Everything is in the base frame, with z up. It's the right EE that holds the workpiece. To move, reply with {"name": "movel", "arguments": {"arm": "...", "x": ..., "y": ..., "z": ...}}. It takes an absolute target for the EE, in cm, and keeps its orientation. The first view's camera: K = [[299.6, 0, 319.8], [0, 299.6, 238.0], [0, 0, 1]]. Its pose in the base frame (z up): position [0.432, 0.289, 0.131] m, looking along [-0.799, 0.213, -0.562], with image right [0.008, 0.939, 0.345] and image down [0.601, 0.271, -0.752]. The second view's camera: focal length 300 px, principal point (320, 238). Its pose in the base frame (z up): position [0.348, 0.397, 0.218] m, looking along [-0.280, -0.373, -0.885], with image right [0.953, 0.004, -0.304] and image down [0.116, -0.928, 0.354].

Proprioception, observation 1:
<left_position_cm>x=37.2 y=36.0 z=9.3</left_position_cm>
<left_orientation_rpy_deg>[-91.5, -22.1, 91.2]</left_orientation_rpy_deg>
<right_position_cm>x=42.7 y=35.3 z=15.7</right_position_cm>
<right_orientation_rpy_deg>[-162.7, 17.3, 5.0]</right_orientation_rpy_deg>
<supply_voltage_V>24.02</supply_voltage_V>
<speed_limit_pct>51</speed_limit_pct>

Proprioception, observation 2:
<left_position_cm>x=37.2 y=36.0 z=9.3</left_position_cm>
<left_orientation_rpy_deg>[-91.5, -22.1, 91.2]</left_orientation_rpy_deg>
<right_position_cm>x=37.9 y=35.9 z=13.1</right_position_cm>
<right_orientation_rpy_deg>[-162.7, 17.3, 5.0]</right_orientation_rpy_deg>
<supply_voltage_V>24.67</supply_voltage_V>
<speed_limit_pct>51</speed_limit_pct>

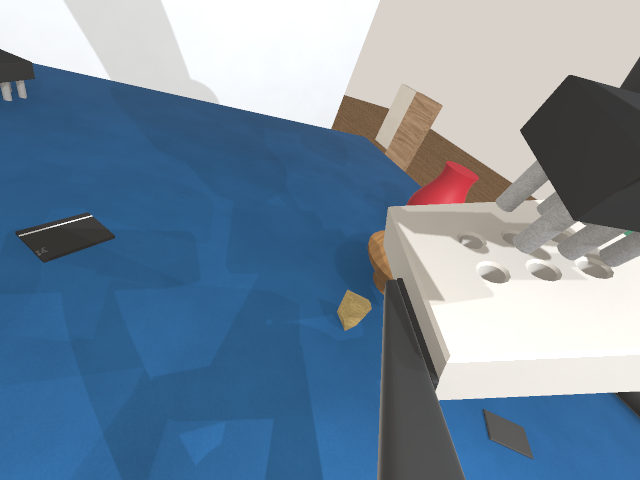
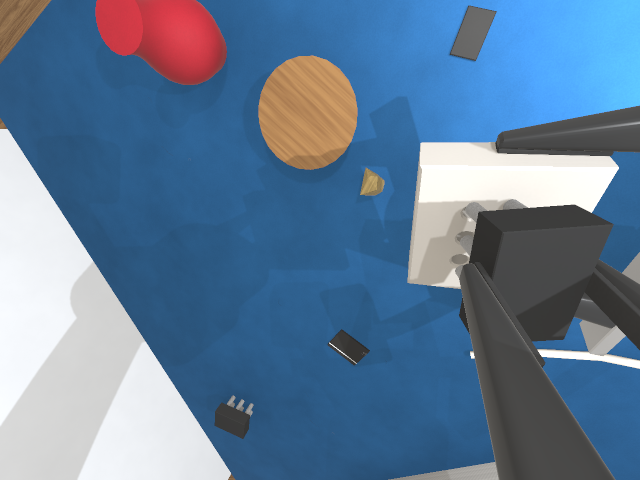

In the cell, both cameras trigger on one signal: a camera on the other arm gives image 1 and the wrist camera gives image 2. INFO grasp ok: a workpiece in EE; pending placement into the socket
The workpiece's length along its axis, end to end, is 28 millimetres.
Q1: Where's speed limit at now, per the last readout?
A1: 51%
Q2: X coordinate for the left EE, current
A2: 37.2 cm
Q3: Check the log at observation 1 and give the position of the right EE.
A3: x=42.7 y=35.3 z=15.7
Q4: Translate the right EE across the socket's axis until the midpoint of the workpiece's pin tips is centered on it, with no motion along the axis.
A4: {"name": "movel", "arguments": {"arm": "right", "x": 38.0, "y": 35.4, "z": 12.9}}
